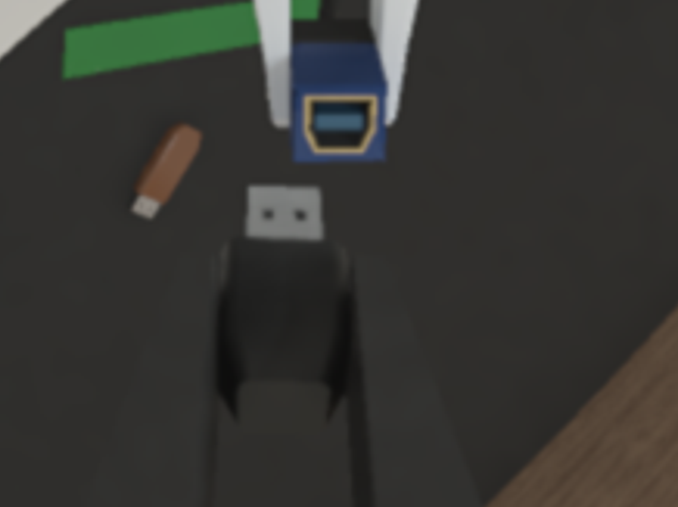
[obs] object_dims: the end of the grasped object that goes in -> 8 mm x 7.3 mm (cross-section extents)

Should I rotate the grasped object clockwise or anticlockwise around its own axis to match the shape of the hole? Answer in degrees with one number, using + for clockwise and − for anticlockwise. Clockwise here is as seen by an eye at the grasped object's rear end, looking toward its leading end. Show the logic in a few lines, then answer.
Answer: Across its leading end, its midline runs from (248, 210) to (317, 213)
Matched to the hole, that would run from (248, 212) to (317, 212)
So it's rolled about 3° clockwise
Answer: -3
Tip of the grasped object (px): (282, 212)
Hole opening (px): (340, 124)
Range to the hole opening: 13.1 cm
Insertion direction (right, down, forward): [-0.03, -0.60, 0.80]
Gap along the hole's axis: 21.1 mm
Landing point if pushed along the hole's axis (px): (277, 122)
